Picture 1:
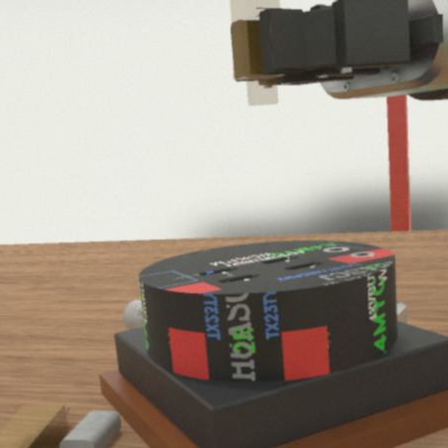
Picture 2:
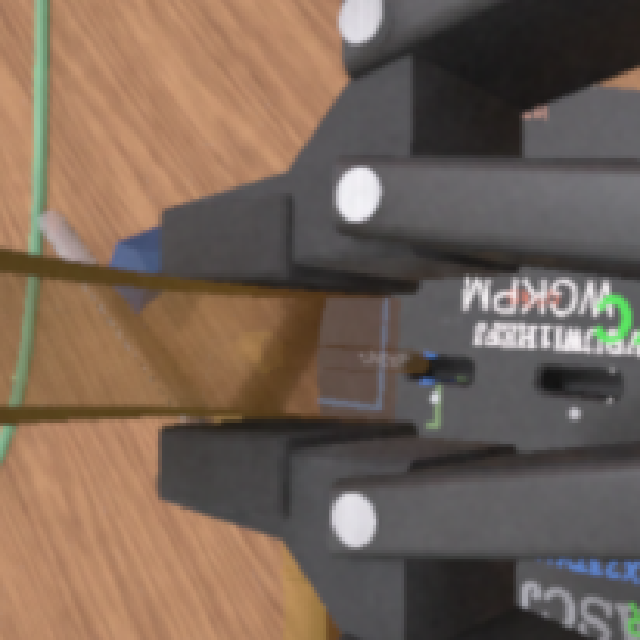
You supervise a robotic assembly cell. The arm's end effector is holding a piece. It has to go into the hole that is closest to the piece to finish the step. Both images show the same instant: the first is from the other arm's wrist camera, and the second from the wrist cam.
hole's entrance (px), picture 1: [279, 260]
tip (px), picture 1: [263, 104]
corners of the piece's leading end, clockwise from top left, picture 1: [248, 105], [251, 105], [278, 103], [275, 104]
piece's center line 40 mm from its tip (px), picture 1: [255, 8]
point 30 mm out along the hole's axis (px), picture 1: [275, 193]
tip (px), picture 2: [382, 360]
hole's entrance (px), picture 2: [577, 382]
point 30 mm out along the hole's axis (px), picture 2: [509, 385]
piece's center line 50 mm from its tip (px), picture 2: [77, 342]
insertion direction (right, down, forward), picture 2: [0.61, -0.01, 0.79]
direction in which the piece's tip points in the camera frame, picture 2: [0.61, 0.02, 0.79]
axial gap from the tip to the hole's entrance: 69 mm
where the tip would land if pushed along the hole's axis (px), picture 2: [577, 362]
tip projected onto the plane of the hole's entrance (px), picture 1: [274, 259]

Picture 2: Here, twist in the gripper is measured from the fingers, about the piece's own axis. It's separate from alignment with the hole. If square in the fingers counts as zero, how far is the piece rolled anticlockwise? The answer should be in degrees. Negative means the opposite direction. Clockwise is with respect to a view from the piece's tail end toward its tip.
-1

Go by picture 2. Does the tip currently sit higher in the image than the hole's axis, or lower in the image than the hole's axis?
higher

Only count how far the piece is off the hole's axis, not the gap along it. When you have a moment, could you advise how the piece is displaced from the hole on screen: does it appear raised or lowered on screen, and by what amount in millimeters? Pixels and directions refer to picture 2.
Raised, 4 mm

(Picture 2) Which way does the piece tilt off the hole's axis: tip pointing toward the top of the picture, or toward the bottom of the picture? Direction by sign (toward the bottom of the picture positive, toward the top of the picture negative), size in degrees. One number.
2

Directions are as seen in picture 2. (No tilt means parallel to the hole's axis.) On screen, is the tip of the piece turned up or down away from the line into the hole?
down

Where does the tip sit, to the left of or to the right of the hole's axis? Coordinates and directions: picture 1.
left

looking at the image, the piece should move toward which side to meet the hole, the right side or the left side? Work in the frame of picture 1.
the right side
